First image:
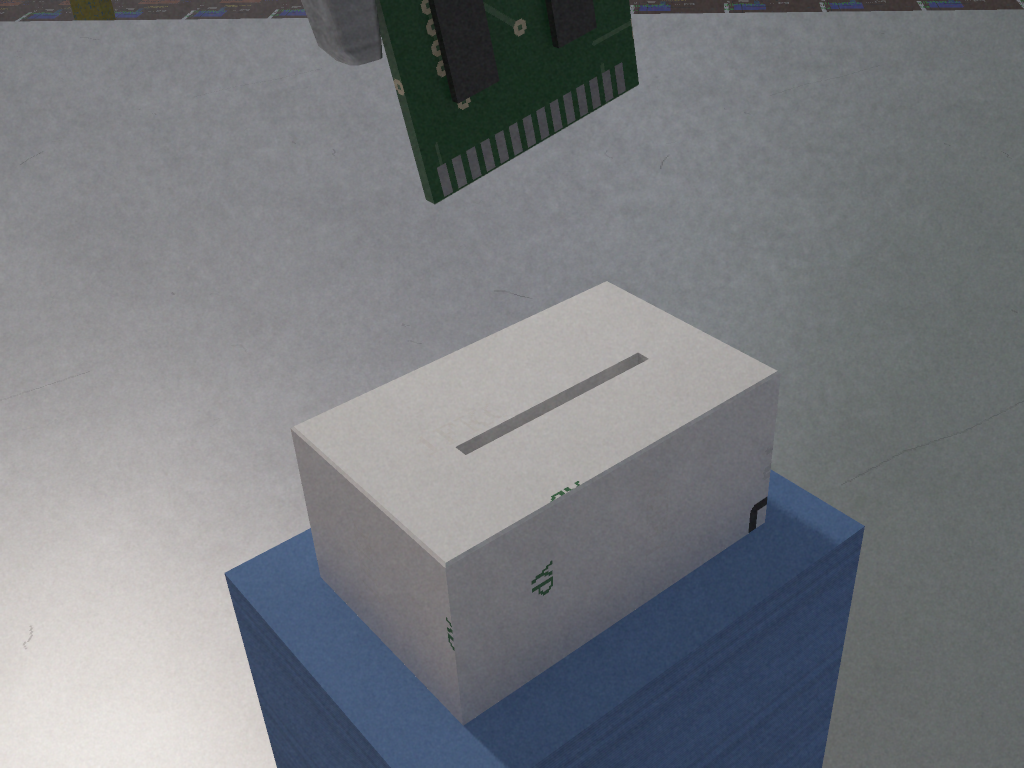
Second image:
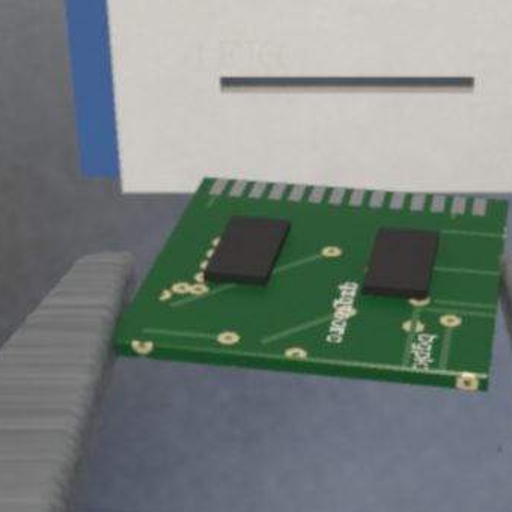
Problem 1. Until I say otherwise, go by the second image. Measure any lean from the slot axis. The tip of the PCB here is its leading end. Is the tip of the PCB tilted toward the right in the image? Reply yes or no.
yes

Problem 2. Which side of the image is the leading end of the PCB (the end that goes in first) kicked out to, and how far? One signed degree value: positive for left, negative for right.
-9.9°

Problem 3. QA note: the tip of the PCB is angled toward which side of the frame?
Right

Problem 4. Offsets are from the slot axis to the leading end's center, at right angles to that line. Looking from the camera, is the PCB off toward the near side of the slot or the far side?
Near side
